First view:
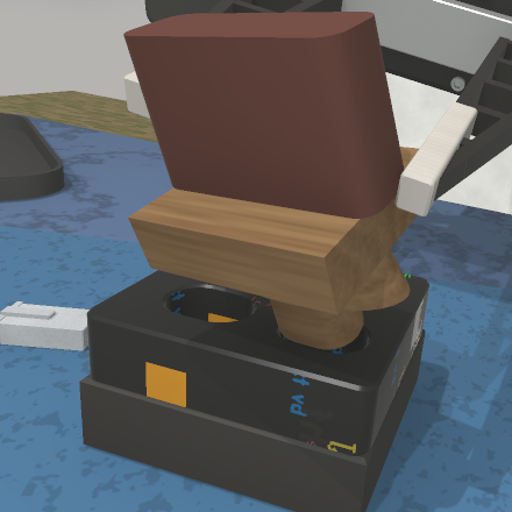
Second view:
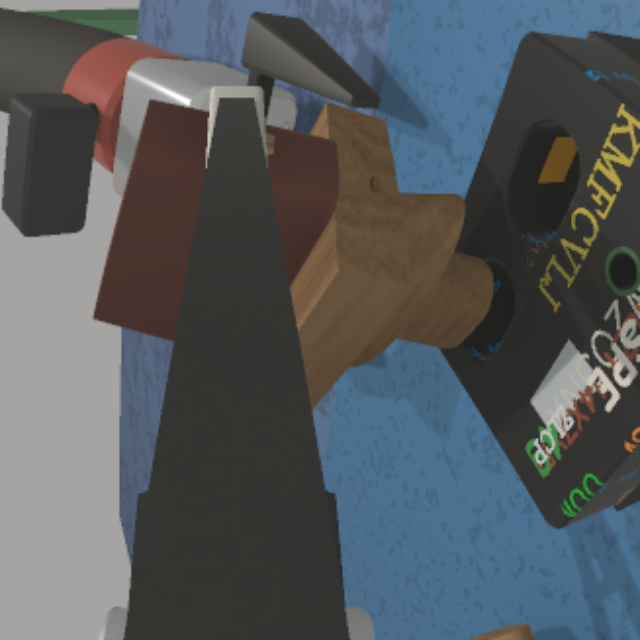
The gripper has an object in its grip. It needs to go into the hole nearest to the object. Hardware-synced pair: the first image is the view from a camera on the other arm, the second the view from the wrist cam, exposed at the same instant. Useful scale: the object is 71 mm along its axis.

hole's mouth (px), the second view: (481, 310)
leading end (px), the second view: (465, 305)
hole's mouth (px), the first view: (323, 330)
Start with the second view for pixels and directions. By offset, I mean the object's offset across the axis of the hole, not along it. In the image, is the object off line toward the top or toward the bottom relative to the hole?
Toward the top
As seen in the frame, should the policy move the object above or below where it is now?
Below
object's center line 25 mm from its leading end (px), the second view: (355, 278)
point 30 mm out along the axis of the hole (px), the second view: (352, 331)
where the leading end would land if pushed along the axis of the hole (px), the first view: (320, 335)
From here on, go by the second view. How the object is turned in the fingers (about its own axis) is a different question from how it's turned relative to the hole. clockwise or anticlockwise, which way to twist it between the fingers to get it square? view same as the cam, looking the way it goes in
anticlockwise
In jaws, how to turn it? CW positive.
-6.5°
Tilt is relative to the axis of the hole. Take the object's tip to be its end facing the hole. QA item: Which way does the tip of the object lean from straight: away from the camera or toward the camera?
The tip leans 3.1° toward the camera.
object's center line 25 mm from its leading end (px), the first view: (299, 240)
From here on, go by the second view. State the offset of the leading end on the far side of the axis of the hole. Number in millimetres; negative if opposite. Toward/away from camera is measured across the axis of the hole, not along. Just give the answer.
1.6
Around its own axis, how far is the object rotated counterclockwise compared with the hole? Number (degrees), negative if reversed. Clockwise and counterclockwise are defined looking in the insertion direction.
-11.3
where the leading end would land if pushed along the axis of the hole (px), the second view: (476, 303)
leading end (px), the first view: (321, 325)
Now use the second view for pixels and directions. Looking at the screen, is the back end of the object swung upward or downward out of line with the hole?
upward
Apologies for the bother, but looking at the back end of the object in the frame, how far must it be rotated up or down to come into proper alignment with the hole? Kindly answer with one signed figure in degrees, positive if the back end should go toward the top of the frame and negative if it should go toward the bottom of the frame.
-19.1°
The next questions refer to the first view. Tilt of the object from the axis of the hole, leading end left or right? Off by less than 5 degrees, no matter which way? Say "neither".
right
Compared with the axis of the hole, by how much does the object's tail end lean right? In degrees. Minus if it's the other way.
-15.0
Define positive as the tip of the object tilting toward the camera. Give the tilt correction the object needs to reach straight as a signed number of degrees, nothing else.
12.4
